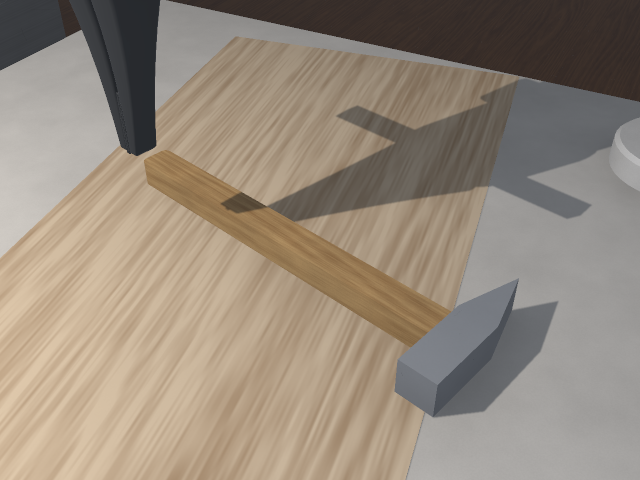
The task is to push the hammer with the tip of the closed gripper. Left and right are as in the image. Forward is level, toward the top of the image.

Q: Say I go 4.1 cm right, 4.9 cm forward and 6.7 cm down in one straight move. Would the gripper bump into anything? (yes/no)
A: yes
